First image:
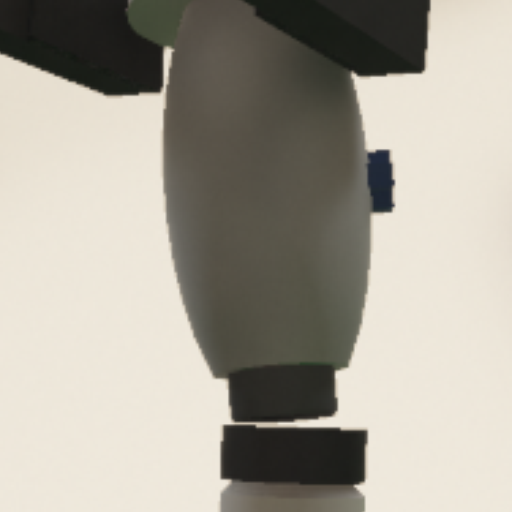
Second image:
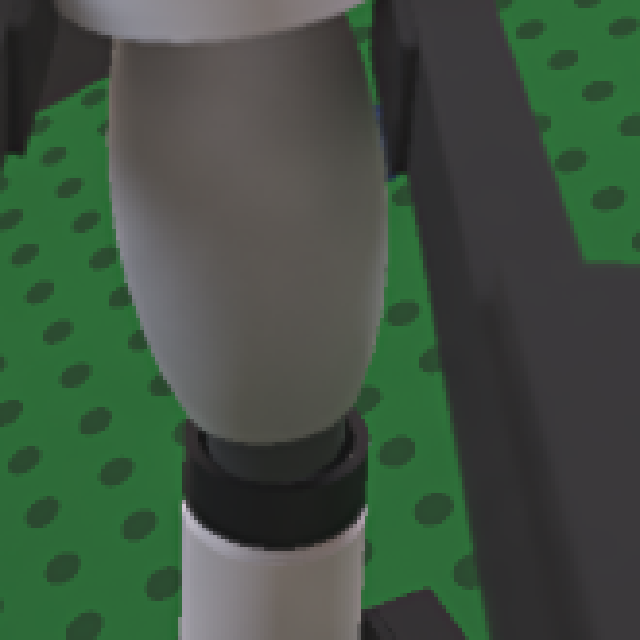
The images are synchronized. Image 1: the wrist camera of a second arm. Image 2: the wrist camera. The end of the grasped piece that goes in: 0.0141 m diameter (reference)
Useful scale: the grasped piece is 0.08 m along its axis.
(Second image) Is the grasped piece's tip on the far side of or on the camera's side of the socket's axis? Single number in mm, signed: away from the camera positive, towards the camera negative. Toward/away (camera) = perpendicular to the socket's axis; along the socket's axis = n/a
-2.8

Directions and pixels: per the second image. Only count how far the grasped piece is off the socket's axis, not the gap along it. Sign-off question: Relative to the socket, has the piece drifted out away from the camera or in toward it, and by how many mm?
In toward the camera, 2.8 mm

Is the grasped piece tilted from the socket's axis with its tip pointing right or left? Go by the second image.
Right
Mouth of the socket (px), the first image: (294, 426)
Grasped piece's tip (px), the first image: (284, 418)
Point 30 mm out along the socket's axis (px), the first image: (302, 191)
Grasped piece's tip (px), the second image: (277, 442)
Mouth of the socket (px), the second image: (276, 433)
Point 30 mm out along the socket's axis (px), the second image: (285, 174)
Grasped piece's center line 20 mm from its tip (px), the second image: (258, 270)
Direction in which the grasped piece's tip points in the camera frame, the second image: [0.10, 0.93, 0.35]
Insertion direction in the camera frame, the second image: [-0.02, 0.94, 0.35]
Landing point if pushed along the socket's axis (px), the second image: (277, 450)
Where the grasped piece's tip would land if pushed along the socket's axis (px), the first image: (284, 426)
